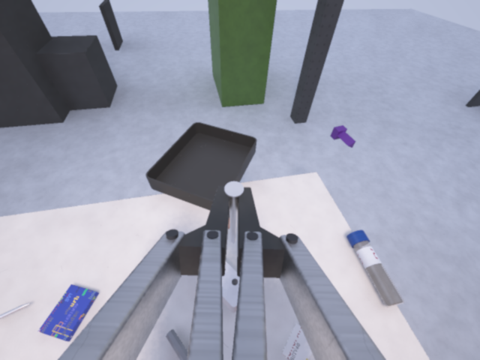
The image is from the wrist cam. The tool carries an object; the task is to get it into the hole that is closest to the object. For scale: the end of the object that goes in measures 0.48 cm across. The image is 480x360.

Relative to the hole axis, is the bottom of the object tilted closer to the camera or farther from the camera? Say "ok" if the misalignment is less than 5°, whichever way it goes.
ok
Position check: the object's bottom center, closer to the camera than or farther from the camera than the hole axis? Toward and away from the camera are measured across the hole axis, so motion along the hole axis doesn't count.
farther
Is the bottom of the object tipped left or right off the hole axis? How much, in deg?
0°
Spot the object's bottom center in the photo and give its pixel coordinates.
x=233, y=243
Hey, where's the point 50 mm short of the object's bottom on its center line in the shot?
x=233, y=208
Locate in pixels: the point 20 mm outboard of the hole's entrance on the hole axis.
x=235, y=276
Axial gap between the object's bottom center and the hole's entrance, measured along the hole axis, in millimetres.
Can't tell exactly at this size: roughly 75 to 101 mm. A closer look would help.
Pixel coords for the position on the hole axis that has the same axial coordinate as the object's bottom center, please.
x=236, y=250
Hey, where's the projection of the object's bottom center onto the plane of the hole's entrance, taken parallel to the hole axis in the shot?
x=232, y=276
